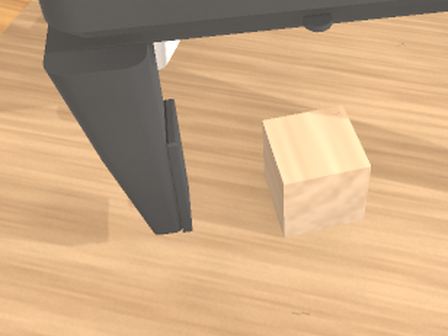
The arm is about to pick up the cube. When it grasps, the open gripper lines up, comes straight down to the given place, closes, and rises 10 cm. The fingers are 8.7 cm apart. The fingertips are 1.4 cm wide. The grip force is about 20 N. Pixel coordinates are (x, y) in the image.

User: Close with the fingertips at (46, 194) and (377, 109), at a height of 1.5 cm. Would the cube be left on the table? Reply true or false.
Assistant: true
